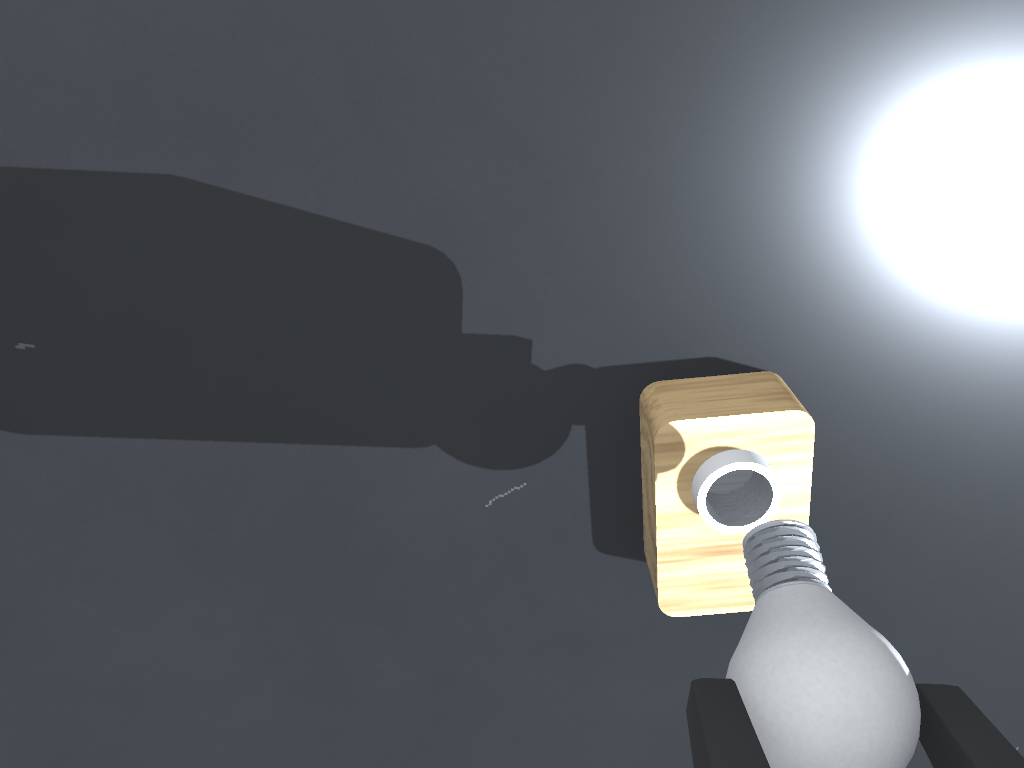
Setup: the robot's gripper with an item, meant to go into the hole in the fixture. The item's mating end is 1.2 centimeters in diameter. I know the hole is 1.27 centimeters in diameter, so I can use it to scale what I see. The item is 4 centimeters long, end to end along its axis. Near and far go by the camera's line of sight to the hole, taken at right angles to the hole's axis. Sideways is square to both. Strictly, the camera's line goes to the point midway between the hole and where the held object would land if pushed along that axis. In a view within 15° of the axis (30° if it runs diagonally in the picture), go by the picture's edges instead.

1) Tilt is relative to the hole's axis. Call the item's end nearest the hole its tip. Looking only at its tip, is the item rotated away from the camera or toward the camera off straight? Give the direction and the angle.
Toward the camera, 18°
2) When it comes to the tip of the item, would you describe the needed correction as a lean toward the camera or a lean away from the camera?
Away
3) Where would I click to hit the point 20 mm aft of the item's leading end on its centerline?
[806, 653]
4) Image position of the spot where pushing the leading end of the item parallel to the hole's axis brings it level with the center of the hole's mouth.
[745, 476]
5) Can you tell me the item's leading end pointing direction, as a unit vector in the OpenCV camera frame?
[0.01, -0.72, 0.70]
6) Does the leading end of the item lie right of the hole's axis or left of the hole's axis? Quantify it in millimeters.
3 mm right
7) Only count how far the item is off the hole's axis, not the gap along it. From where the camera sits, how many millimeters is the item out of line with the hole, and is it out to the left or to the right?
3 mm, to the right
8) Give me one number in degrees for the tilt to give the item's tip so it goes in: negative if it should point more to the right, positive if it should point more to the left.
+11°
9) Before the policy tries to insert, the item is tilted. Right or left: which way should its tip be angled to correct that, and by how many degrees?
Left, 11 degrees
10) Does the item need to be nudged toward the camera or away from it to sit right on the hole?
Away from it
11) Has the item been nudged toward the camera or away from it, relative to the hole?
Toward it
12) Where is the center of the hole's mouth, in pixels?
[739, 498]
